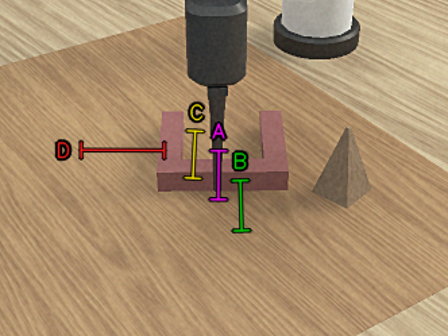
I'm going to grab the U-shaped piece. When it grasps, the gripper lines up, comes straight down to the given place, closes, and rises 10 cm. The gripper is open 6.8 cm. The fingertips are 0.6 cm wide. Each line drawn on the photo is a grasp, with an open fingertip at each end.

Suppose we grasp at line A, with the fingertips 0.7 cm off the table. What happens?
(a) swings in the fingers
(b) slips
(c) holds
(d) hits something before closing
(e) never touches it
c
